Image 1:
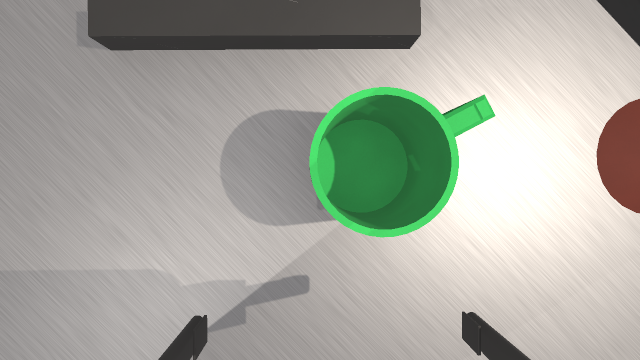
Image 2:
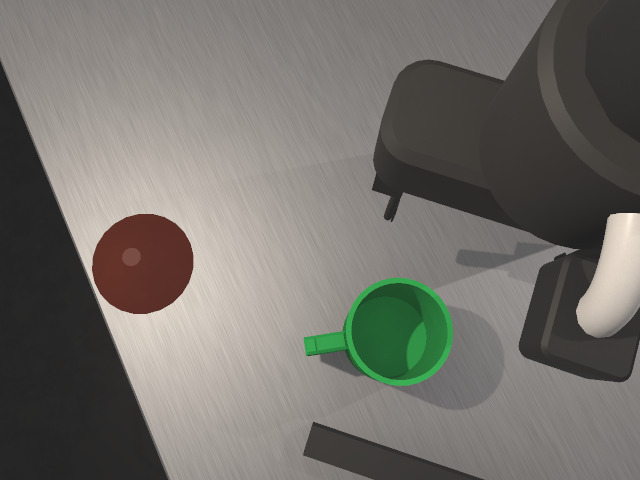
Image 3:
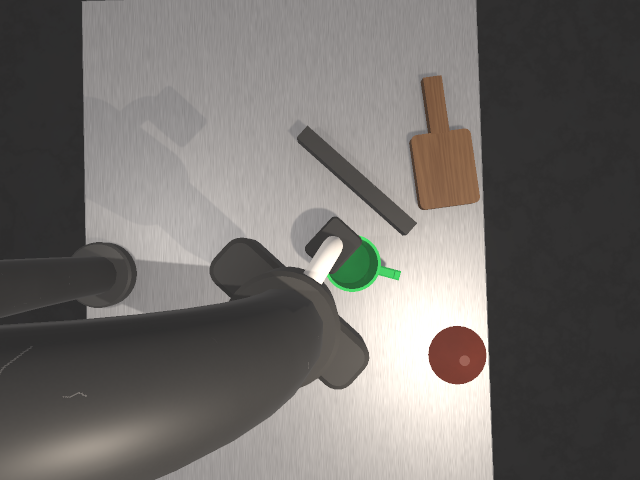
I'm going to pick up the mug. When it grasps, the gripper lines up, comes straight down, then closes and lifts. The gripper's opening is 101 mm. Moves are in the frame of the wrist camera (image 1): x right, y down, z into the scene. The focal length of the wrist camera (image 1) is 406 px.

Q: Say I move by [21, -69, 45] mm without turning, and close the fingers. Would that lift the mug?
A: Yes.
